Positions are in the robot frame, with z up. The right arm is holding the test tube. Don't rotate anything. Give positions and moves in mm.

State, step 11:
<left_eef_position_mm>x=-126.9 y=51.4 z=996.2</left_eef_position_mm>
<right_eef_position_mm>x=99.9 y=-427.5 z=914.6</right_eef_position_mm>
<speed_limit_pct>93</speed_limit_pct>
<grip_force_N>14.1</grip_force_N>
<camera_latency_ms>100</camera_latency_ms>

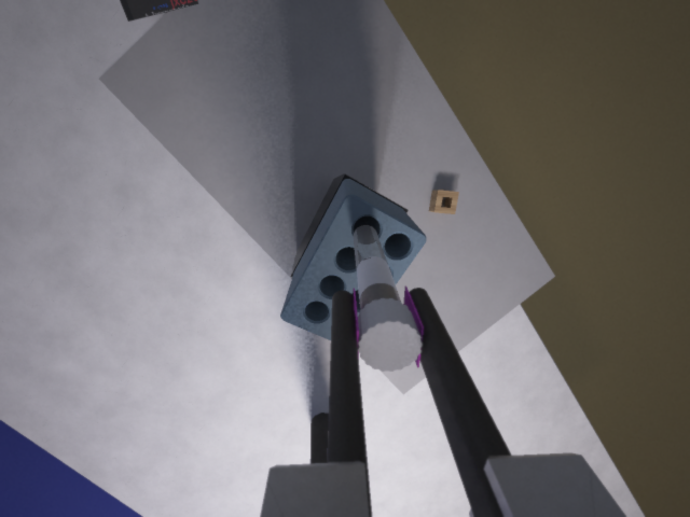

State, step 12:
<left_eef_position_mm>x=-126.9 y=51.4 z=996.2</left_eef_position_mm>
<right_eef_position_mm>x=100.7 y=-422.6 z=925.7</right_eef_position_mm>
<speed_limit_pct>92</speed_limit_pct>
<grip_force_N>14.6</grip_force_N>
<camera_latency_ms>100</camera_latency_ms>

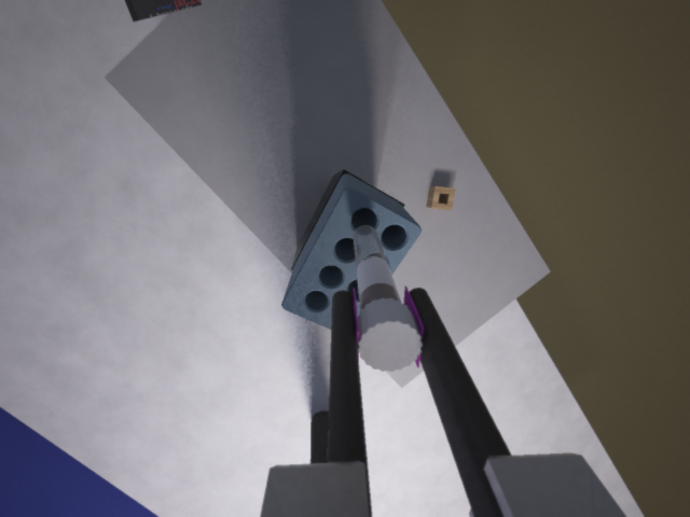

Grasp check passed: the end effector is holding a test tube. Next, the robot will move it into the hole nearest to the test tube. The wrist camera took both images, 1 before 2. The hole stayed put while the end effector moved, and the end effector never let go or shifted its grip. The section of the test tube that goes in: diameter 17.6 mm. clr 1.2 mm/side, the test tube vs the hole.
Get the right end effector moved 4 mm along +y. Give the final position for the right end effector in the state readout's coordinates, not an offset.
x=100.7 y=-418.6 z=925.7
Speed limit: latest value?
92%
